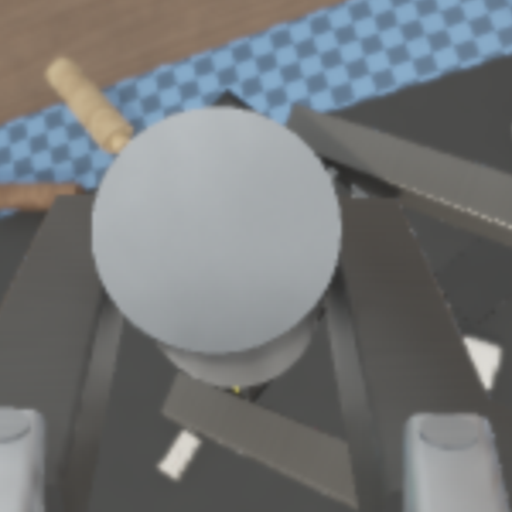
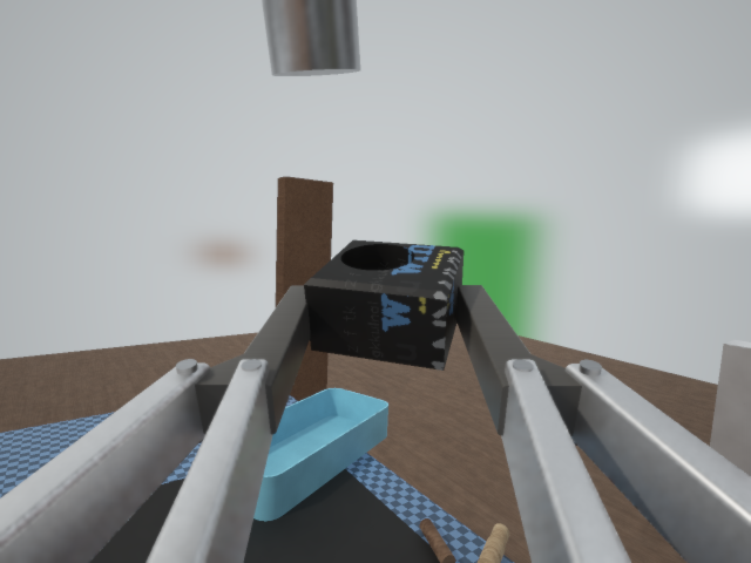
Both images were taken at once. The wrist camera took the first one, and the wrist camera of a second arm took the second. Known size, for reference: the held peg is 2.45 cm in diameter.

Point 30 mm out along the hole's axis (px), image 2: (375, 171)
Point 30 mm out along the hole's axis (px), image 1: (198, 216)
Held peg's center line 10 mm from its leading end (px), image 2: (312, 31)
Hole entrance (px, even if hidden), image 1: (203, 247)
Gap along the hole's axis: 59.5 mm
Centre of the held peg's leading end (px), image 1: (233, 301)
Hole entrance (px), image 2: (377, 256)
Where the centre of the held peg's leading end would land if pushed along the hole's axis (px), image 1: (236, 344)
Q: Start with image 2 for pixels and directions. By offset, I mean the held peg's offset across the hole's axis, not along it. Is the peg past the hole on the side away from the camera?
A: No
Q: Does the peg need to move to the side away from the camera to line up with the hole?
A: Yes
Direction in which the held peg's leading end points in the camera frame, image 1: [0.05, 0.23, 0.97]
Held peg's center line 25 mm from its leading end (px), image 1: (227, 277)
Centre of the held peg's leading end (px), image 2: (316, 73)
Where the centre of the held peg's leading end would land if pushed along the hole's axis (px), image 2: (332, 271)
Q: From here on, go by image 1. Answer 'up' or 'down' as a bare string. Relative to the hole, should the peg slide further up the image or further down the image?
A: up
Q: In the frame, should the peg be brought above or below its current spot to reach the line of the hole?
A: Above
